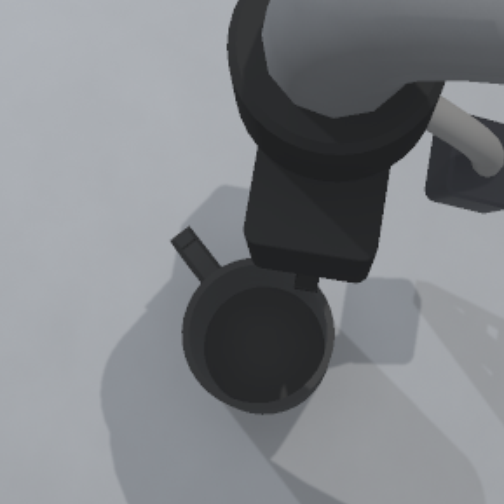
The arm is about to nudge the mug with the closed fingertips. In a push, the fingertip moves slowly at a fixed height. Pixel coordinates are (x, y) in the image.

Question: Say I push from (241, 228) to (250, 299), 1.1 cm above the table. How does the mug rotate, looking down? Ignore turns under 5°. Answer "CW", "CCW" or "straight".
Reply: straight
